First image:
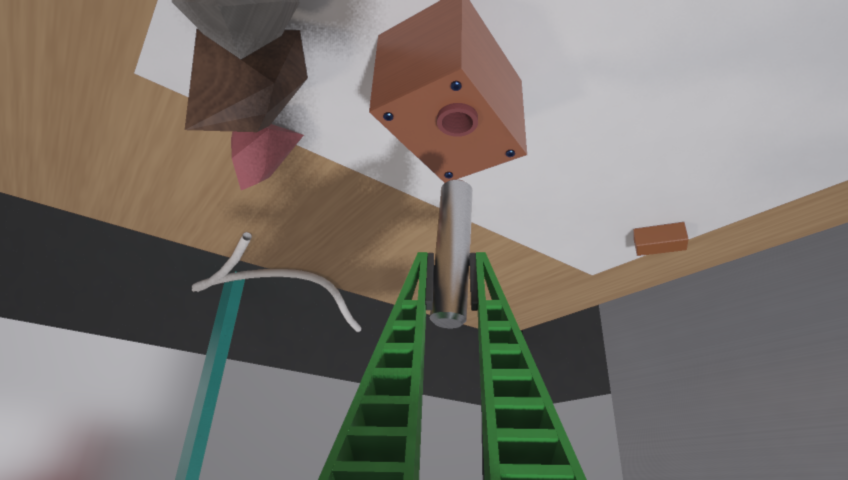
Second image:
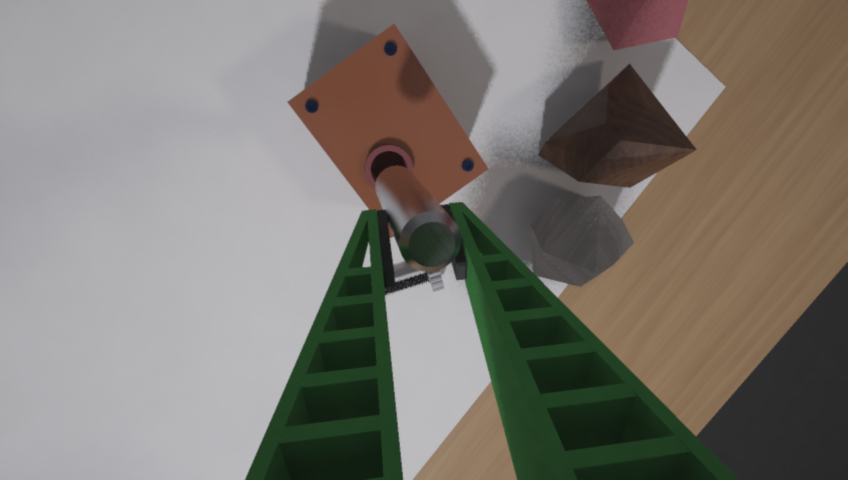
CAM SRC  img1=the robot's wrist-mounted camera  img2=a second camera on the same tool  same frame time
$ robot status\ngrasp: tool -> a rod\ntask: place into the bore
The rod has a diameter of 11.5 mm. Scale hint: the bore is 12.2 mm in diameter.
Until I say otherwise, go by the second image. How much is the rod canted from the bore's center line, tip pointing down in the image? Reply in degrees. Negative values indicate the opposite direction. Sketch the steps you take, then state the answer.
Tip at x=395, y=185
50 mm back along its center line: x=429, y=241
If it were straight, that would be at x=416, y=235
The difference has a component of 6.5 px down in the image
At about 5.31 px/mm, that's 6.5 / 5.31 = 1.2 mm
Its back end leans asin(1.2 / 50) = 1° that way, so its tip points up in the image
So: -1
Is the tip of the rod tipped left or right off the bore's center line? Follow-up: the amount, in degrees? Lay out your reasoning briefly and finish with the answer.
Tip at x=395, y=185
50 mm back along its center line: x=429, y=241
If it were straight, that would be at x=416, y=235
The difference has a component of 13.5 px right
At about 5.49 px/mm, that's 13.5 / 5.49 = 2.5 mm
Its back end leans asin(2.5 / 50) = 3° that way, so its tip points left
So: 3° left
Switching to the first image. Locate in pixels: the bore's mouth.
x=457, y=123
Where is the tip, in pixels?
x=456, y=186
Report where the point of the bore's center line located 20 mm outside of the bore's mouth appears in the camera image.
x=457, y=164
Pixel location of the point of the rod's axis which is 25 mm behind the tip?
x=452, y=246
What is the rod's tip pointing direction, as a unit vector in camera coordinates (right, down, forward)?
[0.08, -0.86, 0.50]
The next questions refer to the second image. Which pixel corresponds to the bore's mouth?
x=389, y=169
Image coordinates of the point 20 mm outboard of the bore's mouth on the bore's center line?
x=393, y=179
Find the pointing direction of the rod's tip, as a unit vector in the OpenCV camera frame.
[-0.19, -0.29, 0.94]
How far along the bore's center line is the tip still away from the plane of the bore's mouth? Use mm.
29.8 mm
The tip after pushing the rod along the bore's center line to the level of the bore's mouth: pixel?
x=389, y=169
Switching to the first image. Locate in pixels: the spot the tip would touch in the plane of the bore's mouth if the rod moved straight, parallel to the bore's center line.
x=457, y=123
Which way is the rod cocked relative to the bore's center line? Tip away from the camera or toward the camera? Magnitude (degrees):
2° away
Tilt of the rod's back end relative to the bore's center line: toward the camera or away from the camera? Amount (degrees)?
2° toward
